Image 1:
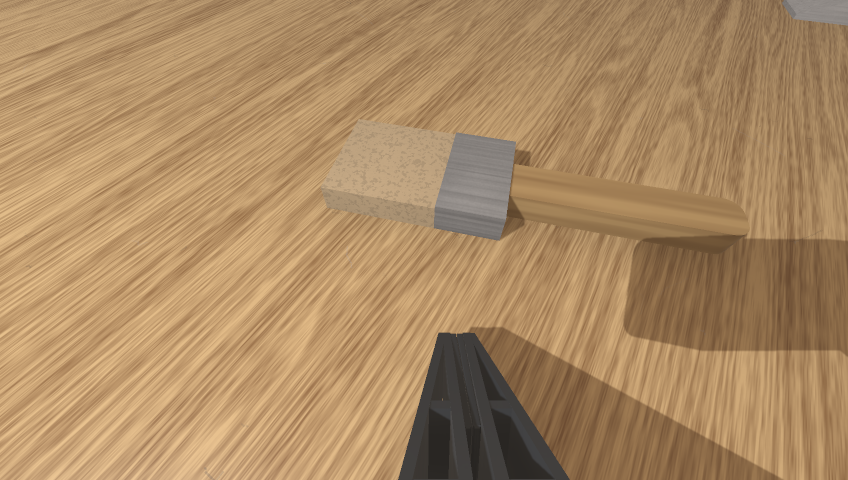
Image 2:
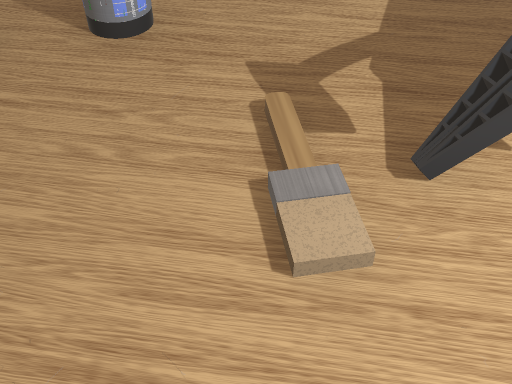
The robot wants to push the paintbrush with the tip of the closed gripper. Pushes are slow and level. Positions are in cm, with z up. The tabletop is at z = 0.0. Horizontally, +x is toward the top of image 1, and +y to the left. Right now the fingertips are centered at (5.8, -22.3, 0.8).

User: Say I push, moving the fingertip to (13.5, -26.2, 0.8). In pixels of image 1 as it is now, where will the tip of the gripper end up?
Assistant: (539, 172)

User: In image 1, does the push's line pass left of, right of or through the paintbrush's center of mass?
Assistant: Right of it

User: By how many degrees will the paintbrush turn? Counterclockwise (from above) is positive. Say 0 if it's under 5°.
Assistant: 28

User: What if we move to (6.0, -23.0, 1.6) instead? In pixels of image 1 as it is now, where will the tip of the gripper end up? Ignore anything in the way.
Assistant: (482, 342)

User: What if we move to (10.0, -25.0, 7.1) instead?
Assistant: (597, 68)

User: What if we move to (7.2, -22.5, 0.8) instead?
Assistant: (459, 313)
